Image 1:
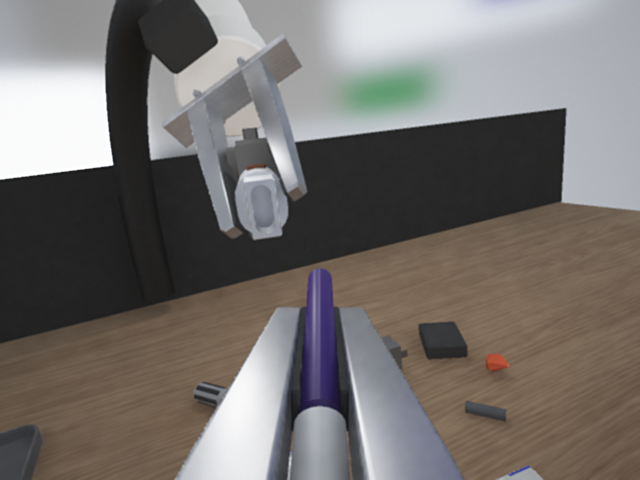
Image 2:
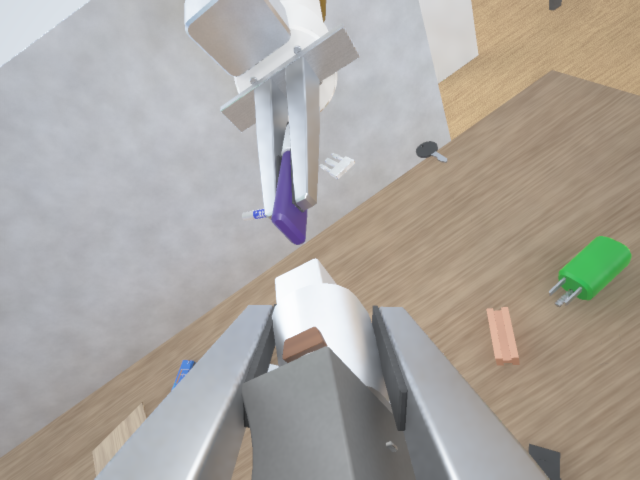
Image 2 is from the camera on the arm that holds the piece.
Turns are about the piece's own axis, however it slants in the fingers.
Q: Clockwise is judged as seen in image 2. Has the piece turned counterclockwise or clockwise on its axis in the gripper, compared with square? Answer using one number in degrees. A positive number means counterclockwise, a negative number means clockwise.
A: 28
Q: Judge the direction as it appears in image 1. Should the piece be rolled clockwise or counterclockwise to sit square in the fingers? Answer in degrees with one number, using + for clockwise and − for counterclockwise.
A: -28
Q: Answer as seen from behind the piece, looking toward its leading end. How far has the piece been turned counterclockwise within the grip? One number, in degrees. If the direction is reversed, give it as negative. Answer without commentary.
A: 28
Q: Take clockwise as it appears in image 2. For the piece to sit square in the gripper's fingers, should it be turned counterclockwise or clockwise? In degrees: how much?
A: 28 deg clockwise
